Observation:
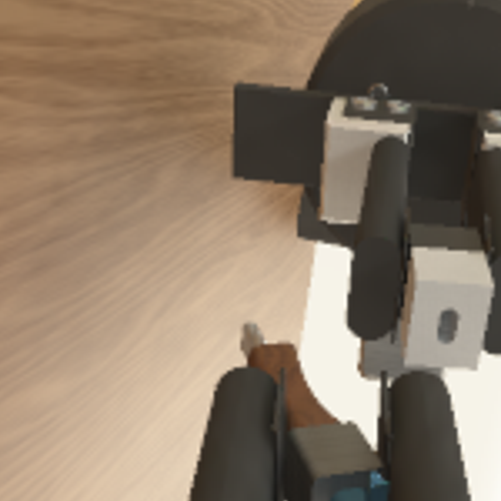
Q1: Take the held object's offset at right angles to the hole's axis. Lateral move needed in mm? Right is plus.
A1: 33 mm
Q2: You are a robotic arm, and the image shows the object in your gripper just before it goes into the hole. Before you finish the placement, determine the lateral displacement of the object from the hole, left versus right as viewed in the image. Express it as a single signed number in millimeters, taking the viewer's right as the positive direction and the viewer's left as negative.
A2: -33 mm
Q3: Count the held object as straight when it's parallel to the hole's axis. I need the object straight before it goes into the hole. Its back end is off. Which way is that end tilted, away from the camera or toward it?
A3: Away from the camera.
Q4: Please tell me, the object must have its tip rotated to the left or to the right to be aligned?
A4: To the right.
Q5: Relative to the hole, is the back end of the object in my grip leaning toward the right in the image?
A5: Yes
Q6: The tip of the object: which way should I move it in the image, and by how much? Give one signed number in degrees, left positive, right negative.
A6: -21°
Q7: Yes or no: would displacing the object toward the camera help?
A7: No
